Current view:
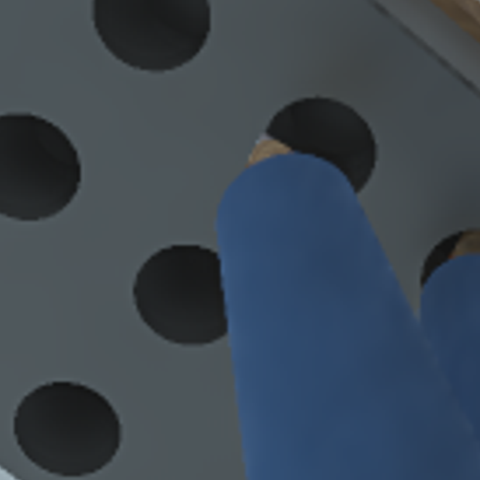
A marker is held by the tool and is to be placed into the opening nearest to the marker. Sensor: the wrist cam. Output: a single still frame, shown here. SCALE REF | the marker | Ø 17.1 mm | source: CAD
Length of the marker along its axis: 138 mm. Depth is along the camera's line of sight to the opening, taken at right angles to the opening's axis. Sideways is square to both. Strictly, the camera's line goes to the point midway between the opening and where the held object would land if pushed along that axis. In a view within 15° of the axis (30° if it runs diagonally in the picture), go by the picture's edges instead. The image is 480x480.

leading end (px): [264, 139]
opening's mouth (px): [319, 151]
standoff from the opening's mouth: 0.004 m
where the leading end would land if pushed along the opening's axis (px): [269, 132]
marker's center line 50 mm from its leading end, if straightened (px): [160, 302]

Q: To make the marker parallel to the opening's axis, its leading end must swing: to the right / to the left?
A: right

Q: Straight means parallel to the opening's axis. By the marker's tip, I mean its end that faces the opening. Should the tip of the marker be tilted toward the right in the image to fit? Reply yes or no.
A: yes

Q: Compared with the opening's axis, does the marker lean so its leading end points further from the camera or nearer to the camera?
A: further

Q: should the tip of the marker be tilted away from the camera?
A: no
